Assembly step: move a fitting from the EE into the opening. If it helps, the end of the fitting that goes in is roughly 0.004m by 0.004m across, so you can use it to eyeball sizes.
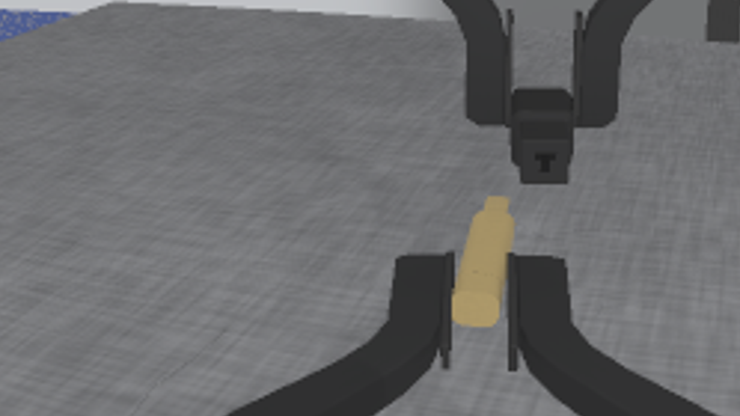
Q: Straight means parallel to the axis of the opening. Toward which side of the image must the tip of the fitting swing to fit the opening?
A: Left
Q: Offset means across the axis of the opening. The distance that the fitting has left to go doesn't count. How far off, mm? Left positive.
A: 9.1 mm
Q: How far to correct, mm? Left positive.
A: -9.1 mm
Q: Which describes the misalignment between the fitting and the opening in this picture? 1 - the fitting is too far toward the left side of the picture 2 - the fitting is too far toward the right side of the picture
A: 1
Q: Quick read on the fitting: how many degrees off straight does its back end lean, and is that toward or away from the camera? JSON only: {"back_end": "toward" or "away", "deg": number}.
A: {"back_end": "toward", "deg": 2.7}
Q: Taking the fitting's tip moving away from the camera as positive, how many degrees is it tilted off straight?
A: 2.7°
